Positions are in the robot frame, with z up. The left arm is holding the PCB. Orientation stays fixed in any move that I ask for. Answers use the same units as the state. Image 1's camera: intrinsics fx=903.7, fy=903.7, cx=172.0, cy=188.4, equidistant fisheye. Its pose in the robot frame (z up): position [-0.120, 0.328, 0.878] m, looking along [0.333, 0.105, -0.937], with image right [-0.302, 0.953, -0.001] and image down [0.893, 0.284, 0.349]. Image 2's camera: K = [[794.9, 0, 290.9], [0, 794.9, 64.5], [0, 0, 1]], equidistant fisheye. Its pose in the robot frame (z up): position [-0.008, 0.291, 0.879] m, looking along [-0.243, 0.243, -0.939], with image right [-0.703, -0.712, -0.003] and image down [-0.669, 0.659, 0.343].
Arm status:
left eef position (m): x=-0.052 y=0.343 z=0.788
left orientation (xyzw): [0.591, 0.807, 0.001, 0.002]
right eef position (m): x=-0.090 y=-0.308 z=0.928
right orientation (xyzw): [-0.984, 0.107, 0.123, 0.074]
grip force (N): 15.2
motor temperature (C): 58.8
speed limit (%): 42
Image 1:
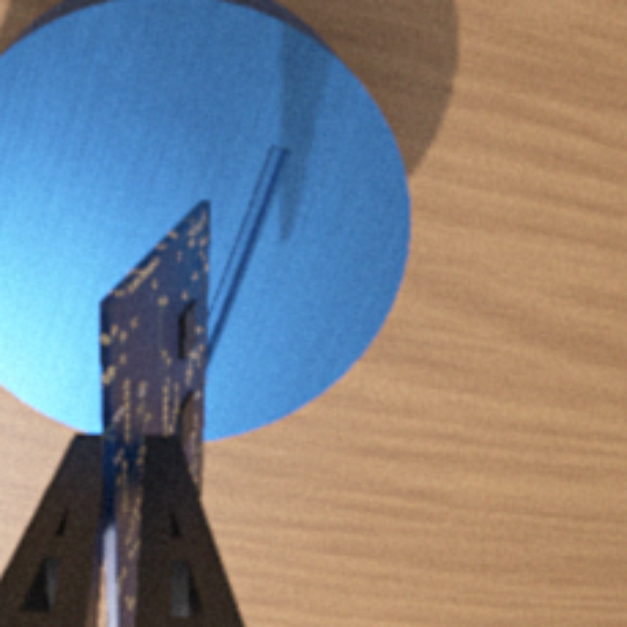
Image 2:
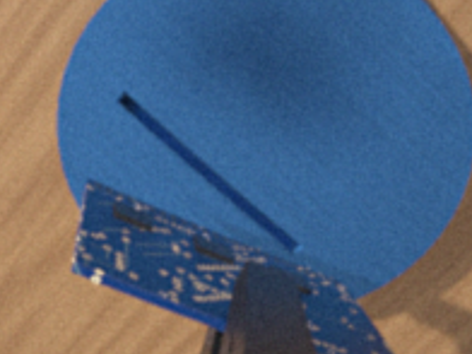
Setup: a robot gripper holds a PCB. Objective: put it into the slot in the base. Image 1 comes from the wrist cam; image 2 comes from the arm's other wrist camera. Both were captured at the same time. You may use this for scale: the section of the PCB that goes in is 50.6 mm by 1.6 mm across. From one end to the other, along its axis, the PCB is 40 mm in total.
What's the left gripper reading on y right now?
0.343

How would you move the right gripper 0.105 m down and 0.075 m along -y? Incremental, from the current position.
x=0.000 y=-0.075 z=-0.105

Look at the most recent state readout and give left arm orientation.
[0.591, 0.807, 0.001, 0.002]

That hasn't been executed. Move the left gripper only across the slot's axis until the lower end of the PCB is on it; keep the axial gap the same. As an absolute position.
x=-0.052 y=0.350 z=0.788
